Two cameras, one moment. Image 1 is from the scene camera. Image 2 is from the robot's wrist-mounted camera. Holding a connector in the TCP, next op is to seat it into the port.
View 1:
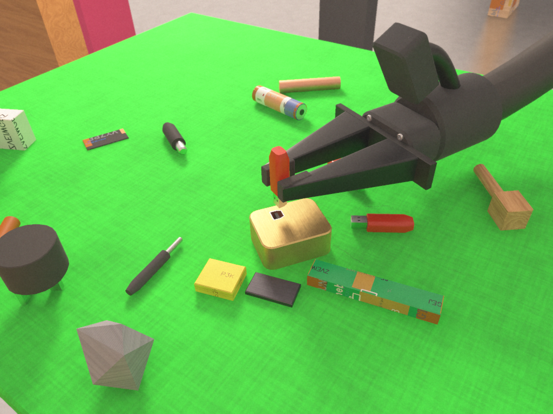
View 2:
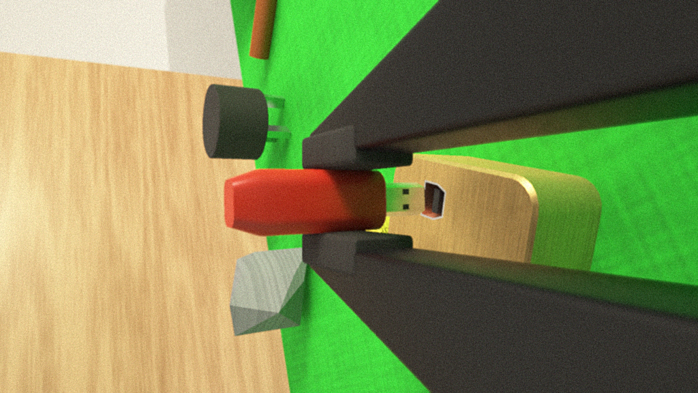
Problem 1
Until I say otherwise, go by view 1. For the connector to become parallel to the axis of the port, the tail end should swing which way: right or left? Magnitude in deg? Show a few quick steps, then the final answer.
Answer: Leading end at [280, 203]
30 mm back along its center line: [279, 170]
If it were straight, that would be at [279, 169]
The difference has a component of 0.2 px left
At about 1.48 px/mm, that's 0.2 / 1.48 = 0.1 mm
Its tail end leans asin(0.1 / 30) = 0° that way
Answer: 0°

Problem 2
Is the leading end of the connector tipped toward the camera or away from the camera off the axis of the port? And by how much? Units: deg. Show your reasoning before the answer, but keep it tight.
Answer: Leading end at [280, 203]
30 mm back along its center line: [279, 170]
If it were straight, that would be at [279, 169]
The difference has a component of 0.4 px toward the camera
At about 0.86 px/mm, that's 0.4 / 0.86 = 0.5 mm
Its tail end leans asin(0.5 / 30) = 1° that way, so its leading end points away from the camera
Answer: 1° away

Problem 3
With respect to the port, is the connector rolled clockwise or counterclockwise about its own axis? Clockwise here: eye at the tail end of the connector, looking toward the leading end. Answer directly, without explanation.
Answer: counterclockwise

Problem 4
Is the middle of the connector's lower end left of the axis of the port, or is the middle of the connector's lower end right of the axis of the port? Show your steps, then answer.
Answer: Leading end at [280, 203], port at [277, 214]
Gap along the axis ≈ 8.3 mm
Pushed straight in, it lands at [280, 212]
Its miss has a component of 3.8 px right
Scale that way ≈ 1.37 px/mm
Offset = 3.8 / 1.37 = 2.8 mm
Answer: right

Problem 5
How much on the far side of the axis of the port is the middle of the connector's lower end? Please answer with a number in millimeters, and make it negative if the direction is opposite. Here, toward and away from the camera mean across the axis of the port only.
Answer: +2.3

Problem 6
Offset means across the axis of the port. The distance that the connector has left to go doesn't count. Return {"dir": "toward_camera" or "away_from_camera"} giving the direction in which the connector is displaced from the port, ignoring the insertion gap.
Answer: {"dir": "away_from_camera"}
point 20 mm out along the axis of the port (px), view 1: [276, 193]
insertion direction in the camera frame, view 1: [0.03, 0.77, 0.64]
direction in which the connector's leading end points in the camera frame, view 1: [0.03, 0.76, 0.65]
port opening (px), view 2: [433, 201]
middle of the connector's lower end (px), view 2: [416, 198]
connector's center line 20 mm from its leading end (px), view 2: [344, 200]
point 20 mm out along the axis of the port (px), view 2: [368, 201]
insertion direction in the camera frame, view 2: [0.87, -0.01, 0.48]
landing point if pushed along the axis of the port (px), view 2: [442, 198]
